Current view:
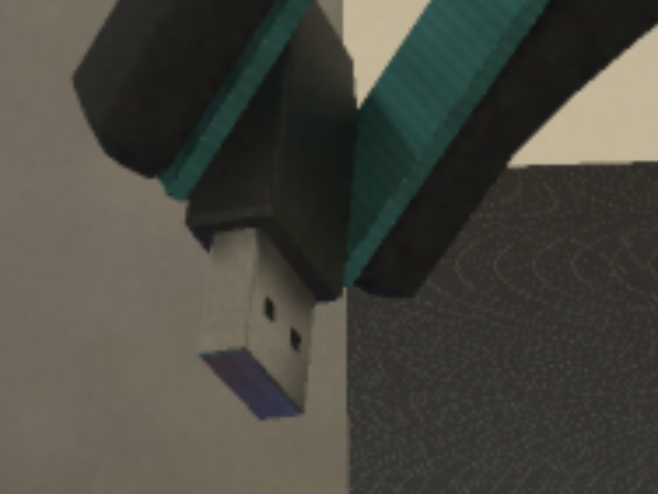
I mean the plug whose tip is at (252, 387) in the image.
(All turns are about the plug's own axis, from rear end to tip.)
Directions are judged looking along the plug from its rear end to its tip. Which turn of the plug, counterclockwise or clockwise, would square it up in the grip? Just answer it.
Clockwise
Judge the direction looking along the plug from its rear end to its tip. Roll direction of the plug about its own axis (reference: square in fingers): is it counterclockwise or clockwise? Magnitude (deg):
Counterclockwise, 28°
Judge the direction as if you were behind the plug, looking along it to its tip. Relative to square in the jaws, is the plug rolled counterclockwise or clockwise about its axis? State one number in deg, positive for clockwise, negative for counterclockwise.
-28
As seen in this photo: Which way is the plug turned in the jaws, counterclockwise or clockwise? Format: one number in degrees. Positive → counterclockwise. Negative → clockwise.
-28
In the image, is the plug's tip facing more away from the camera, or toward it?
Toward
